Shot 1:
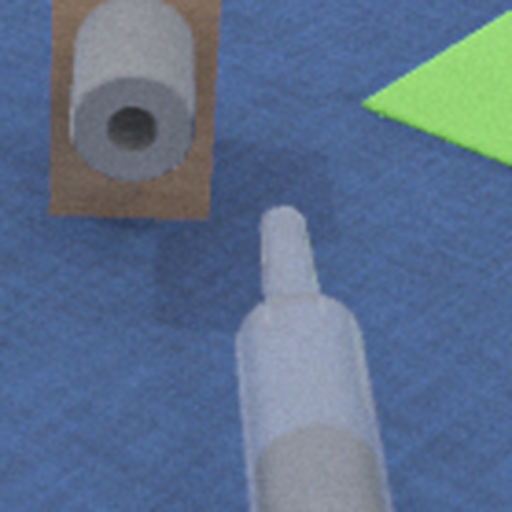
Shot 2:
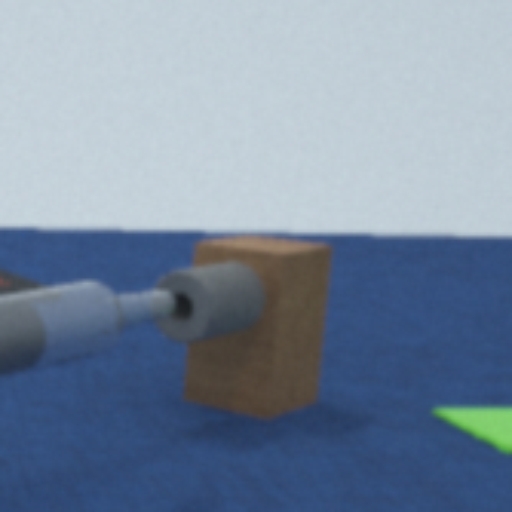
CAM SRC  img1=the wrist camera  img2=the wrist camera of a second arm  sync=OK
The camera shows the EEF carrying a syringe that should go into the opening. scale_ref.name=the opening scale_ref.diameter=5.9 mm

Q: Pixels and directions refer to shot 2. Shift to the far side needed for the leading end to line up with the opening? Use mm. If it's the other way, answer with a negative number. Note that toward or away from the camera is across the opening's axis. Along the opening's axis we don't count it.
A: 16
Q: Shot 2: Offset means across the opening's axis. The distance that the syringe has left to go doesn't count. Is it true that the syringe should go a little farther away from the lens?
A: Yes
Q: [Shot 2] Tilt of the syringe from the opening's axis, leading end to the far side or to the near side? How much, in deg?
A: 1° to the far side
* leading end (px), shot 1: [282, 225]
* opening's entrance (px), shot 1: [132, 129]
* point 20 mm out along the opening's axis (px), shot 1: [130, 223]
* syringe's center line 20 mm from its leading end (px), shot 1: [298, 341]
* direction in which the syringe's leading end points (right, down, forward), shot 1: [-0.02, -0.50, 0.86]
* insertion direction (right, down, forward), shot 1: [0.00, -0.50, 0.86]
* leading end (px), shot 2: [163, 304]
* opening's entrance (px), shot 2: [180, 307]
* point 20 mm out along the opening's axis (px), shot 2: [120, 319]
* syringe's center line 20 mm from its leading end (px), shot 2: [94, 318]
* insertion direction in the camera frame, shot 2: [0.68, -0.14, 0.72]
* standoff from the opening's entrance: 29 mm
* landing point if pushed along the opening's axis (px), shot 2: [252, 286]
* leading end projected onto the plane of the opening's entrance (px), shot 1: [269, 85]
